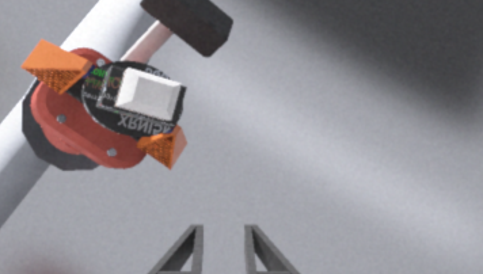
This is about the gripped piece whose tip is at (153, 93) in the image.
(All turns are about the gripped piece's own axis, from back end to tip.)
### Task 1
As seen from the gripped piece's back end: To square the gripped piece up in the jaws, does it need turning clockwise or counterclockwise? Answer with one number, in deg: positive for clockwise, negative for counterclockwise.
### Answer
-19.1
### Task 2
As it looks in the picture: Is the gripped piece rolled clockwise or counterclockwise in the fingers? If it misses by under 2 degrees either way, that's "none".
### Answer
counterclockwise
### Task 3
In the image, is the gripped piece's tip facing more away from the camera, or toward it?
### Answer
toward
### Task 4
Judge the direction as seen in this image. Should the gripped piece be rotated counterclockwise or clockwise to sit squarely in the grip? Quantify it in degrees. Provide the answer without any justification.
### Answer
clockwise, 19.1 degrees
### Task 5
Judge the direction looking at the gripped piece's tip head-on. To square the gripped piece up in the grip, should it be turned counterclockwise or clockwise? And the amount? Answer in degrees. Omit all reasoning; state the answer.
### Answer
clockwise, 19.1 degrees
